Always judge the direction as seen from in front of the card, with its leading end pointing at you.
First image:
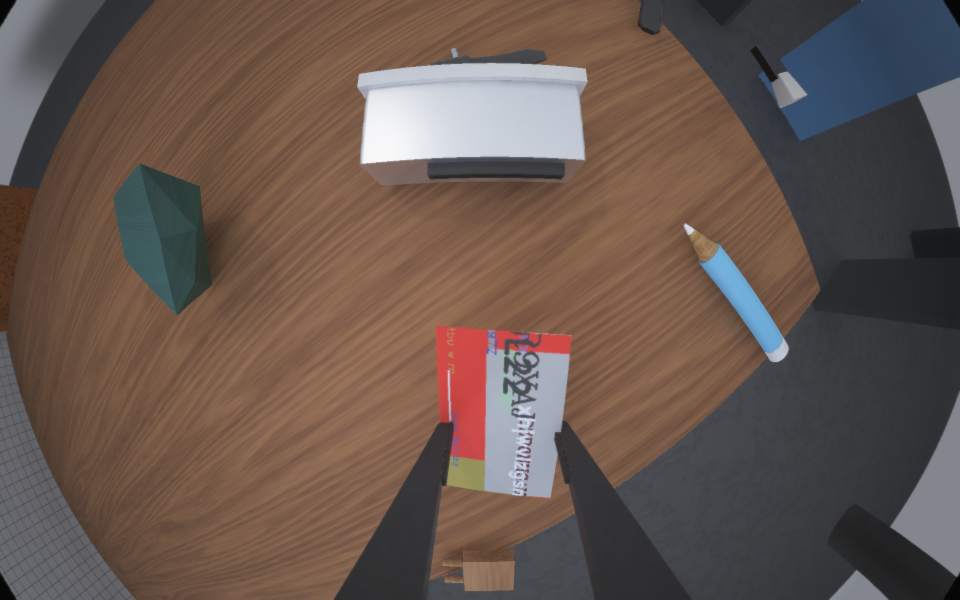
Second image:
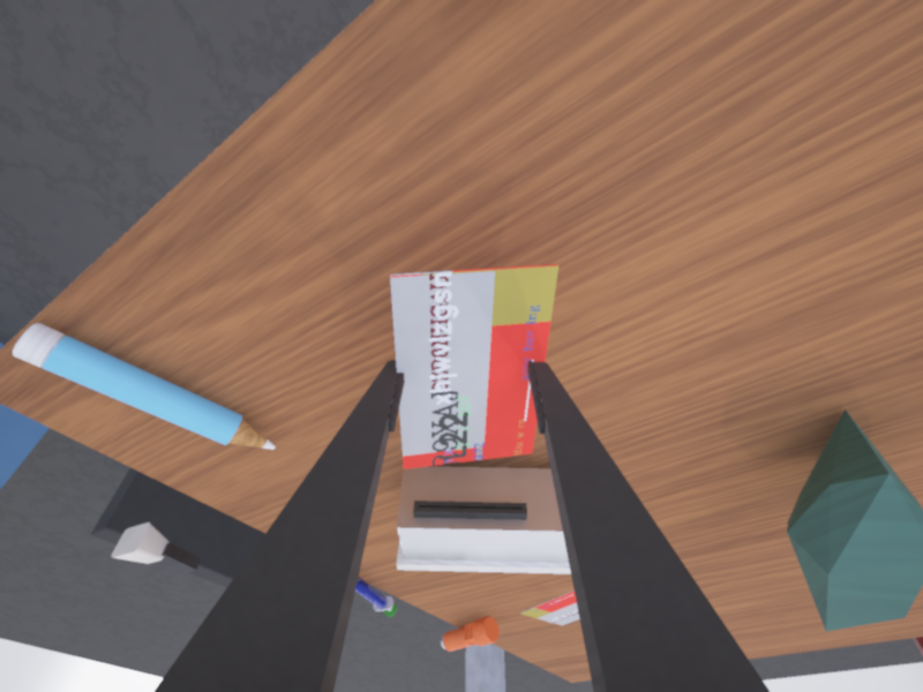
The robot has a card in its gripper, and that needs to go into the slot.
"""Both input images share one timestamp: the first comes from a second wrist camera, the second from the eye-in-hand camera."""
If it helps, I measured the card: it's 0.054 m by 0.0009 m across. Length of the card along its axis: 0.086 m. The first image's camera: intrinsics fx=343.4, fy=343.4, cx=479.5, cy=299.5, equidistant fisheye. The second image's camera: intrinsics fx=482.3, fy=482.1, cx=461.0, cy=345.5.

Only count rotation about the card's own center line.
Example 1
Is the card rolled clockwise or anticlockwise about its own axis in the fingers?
clockwise
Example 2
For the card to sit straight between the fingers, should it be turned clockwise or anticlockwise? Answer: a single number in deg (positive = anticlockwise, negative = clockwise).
11
